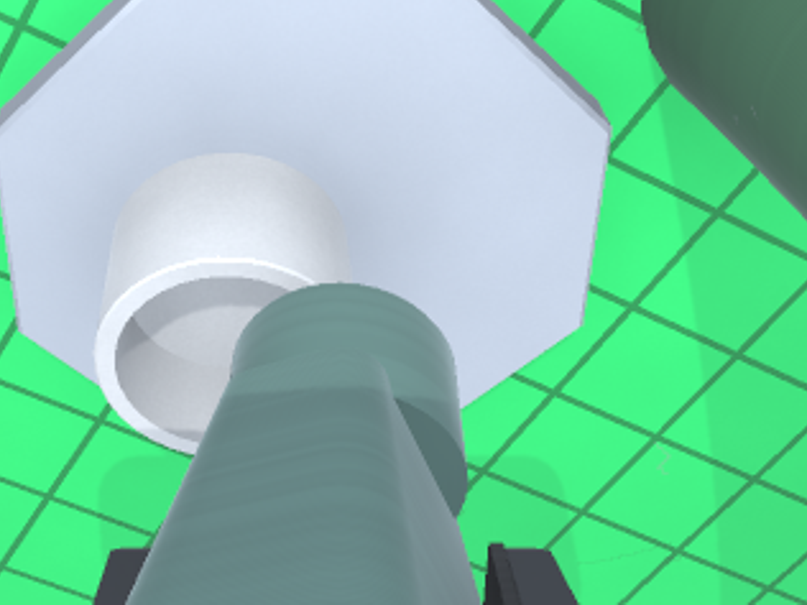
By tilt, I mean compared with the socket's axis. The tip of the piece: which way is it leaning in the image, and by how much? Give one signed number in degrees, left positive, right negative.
-5°
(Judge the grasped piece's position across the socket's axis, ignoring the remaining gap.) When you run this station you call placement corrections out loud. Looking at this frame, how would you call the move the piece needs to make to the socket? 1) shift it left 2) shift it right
1
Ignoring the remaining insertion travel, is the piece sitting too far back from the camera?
No.
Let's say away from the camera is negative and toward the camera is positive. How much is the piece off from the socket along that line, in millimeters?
+6.1 mm
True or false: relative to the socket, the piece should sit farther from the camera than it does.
True
